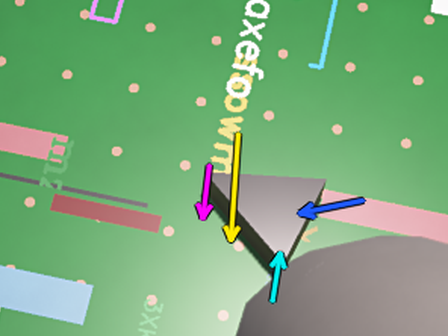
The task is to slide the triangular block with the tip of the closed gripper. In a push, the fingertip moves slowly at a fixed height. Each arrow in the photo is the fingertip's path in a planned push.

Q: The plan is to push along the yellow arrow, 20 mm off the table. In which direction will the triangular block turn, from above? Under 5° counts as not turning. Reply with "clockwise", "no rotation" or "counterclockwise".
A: counterclockwise
